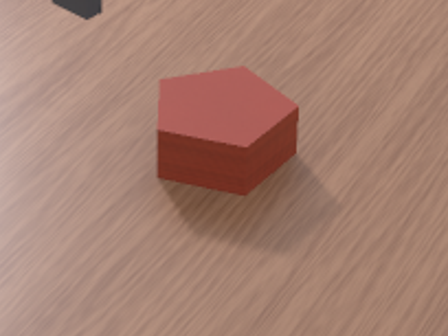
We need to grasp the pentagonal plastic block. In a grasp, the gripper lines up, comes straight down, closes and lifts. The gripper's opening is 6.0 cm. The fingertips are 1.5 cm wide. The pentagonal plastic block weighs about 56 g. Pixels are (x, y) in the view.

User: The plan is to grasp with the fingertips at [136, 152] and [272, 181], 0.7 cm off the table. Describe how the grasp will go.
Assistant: It's held firmly, and lifts cleanly.
